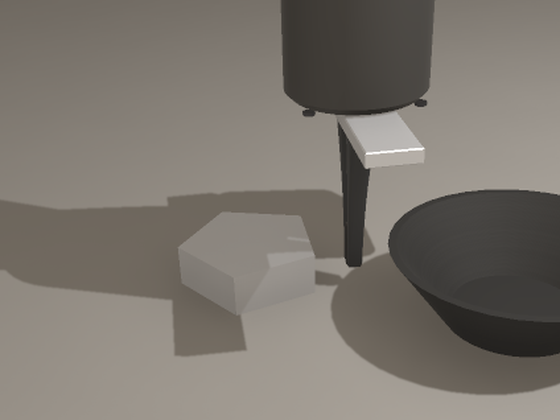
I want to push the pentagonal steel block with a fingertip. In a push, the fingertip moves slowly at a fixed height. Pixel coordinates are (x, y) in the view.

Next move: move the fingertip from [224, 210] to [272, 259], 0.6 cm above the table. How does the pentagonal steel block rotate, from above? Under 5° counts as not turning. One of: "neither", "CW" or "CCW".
CW
